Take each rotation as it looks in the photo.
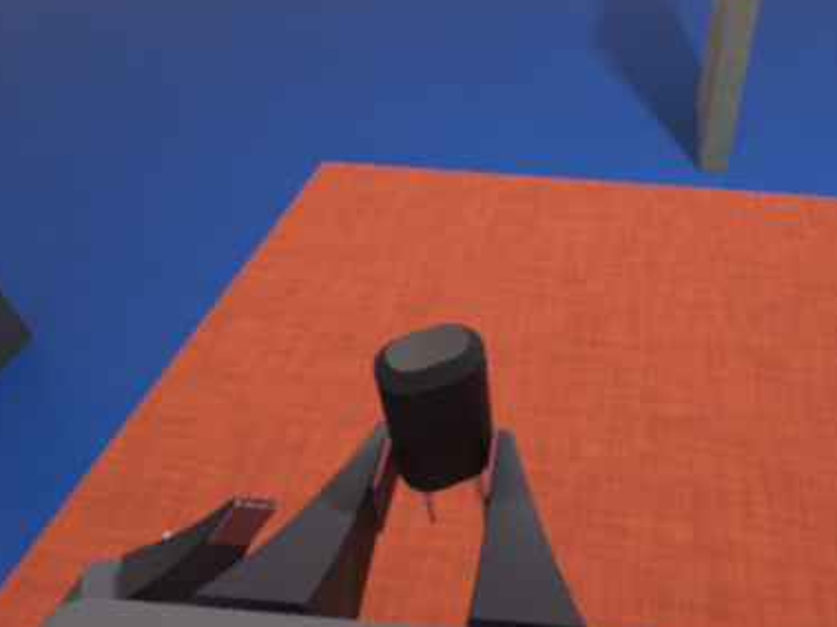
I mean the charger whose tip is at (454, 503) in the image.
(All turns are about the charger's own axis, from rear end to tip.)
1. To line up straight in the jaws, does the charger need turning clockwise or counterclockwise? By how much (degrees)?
clockwise, 27.5°
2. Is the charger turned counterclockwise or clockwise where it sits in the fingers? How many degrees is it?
counterclockwise, 27.5°
